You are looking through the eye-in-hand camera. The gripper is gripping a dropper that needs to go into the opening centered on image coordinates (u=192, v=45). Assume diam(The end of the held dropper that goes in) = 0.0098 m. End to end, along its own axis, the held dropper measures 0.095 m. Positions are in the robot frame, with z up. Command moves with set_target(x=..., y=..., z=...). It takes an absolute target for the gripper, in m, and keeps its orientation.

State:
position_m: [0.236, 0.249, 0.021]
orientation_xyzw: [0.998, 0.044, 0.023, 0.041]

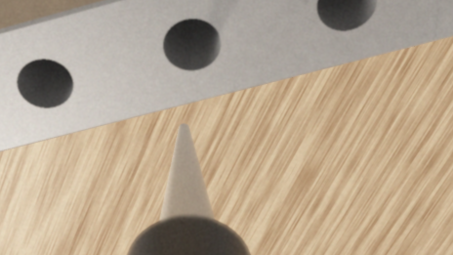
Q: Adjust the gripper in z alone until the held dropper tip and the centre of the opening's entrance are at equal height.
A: set_target(x=0.236, y=0.249, z=0.012)
